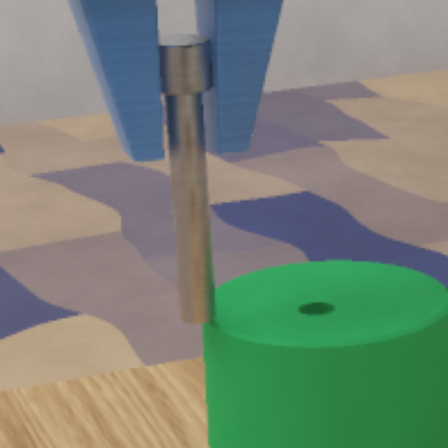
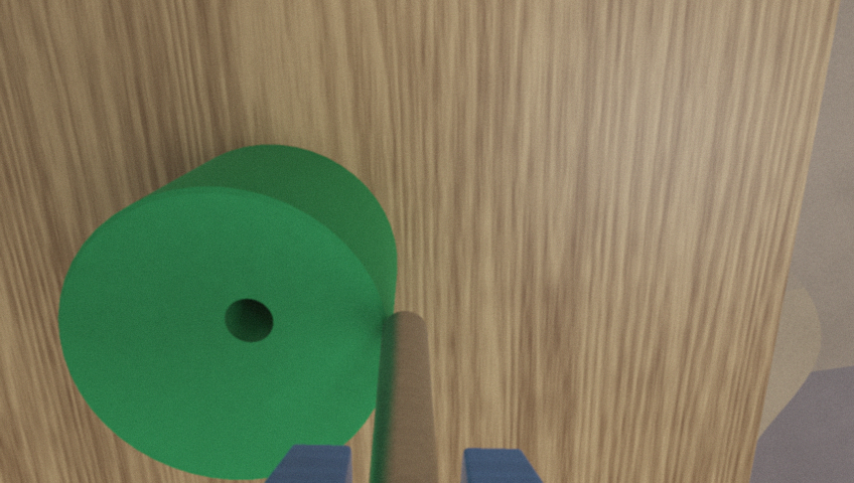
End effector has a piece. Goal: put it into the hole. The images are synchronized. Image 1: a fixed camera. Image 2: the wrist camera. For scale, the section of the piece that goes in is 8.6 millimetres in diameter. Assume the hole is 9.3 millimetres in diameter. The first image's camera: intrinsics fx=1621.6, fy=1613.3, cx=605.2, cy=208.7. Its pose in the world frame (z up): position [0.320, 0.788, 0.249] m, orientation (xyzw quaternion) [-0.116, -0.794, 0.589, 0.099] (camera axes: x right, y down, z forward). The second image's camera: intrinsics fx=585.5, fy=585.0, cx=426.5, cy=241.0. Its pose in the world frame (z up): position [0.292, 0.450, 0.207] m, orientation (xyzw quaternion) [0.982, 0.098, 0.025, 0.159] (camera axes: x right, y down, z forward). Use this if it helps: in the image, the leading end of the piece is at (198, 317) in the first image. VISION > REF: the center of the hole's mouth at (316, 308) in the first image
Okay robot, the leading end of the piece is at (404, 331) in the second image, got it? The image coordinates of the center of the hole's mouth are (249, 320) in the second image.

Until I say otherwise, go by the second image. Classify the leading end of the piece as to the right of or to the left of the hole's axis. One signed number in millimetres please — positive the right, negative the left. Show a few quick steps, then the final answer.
Tip at (404, 331), hole at (249, 320)
Gap along the axis ≈ 2.0 mm
Pushed straight in, it lands at (405, 326)
Its miss has a component of 150.3 px to the right
Scale that way ≈ 5.22 px/mm
Offset = 150.3 / 5.22 = 28.8 mm
So: 28.8
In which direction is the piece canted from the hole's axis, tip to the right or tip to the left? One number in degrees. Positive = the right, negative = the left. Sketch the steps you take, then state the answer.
Tip at (404, 331)
30 mm back along its center line: (404, 427)
If it were straight, that would be at (400, 429)
The difference has a component of 2.2 px to the right
At about 6.96 px/mm, that's 2.2 / 6.96 = 0.3 mm
Its rear end leans asin(0.3 / 30) = 1° that way, so its tip points to the left
So: -1
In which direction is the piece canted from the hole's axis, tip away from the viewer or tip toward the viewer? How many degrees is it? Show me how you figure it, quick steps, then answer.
Tip at (404, 331)
30 mm back along its center line: (404, 427)
If it were straight, that would be at (400, 429)
The difference has a component of 3.1 px toward the viewer
At about 6.08 px/mm, that's 3.1 / 6.08 = 0.5 mm
Its rear end leans asin(0.5 / 30) = 1° that way, so its tip points away from the viewer
So: 1° away
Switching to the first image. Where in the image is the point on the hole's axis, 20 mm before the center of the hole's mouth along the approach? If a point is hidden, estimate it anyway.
(314, 234)
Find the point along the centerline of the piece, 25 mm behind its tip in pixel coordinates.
(192, 221)
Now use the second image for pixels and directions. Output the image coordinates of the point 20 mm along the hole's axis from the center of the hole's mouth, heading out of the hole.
(215, 376)
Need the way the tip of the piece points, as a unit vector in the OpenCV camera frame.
[-0.03, -0.31, 0.95]
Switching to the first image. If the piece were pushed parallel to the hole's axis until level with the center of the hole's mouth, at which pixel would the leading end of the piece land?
(199, 325)
